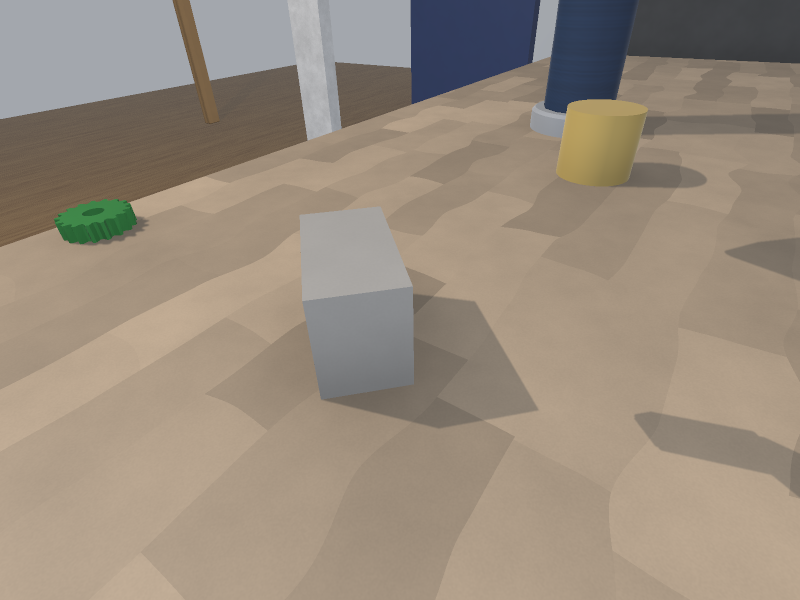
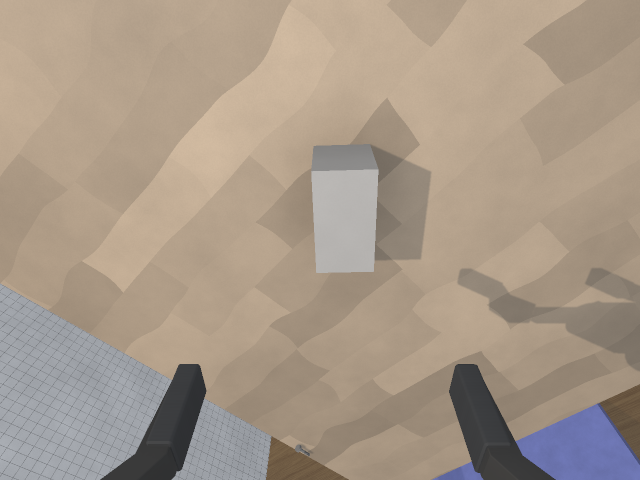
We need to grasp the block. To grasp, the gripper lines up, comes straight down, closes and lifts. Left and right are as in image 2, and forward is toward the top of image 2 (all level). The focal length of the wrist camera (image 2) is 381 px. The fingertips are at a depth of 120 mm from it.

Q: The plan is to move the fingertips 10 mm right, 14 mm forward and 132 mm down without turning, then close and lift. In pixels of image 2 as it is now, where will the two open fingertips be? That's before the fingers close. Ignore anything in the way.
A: (277, 179) and (409, 178)

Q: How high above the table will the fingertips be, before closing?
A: 25 mm

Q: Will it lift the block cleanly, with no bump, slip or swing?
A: Yes

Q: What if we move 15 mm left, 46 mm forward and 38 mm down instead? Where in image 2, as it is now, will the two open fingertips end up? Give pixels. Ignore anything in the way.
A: (170, 194) and (400, 192)

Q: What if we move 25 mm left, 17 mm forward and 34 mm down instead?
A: (153, 270) and (364, 269)

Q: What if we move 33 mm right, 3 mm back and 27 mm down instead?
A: (310, 324) and (516, 324)

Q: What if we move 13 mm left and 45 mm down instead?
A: (203, 289) and (390, 289)

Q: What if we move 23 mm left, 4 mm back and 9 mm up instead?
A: (121, 409) and (379, 409)

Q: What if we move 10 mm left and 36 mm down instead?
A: (204, 303) and (400, 303)

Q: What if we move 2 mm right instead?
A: (211, 377) and (459, 378)

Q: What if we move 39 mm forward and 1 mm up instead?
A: (179, 281) and (479, 280)
